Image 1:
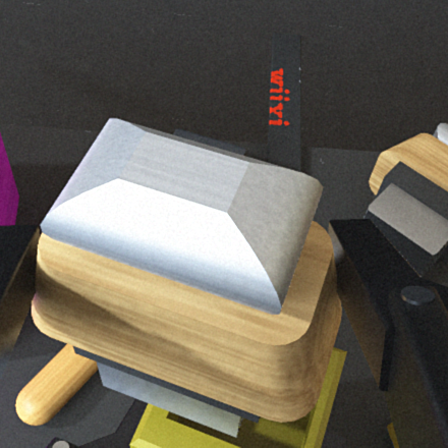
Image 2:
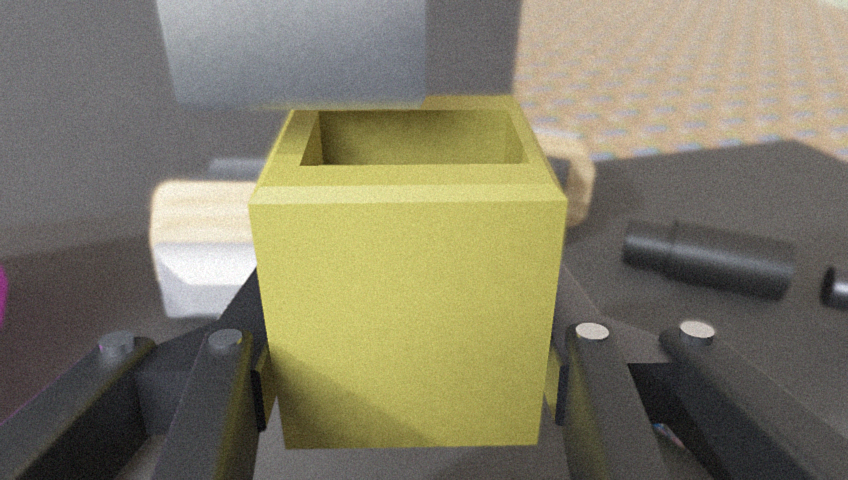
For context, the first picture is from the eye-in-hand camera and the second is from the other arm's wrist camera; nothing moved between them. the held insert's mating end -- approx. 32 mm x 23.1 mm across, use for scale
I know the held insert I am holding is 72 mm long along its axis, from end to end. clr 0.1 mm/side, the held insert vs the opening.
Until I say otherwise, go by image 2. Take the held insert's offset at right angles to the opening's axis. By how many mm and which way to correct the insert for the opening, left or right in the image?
14.8 mm right
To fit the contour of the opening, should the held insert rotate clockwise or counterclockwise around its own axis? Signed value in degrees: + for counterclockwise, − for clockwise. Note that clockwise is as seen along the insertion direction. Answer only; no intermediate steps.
0
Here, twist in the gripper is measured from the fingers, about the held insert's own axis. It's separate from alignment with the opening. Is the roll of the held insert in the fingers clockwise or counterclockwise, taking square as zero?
Clockwise
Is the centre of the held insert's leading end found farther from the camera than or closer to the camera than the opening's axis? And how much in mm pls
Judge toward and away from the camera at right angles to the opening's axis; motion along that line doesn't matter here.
Closer, 0.4 mm
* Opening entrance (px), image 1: [246, 397]
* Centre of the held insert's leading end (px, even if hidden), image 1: [187, 367]
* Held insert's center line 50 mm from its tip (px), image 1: [185, 251]
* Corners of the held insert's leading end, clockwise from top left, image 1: [147, 307], [264, 349], [233, 435], [108, 387]
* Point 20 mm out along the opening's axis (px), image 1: [253, 364]
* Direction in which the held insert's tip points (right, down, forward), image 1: [-0.01, 0.60, 0.80]
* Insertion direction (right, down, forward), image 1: [-0.01, 0.60, 0.80]
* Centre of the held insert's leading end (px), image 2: [313, 85]
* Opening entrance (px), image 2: [414, 134]
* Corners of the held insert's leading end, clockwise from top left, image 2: [225, 66], [415, 64], [419, 108], [186, 110]
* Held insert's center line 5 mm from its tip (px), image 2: [310, 50]
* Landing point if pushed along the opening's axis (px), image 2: [317, 138]
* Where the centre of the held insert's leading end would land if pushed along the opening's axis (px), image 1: [187, 381]
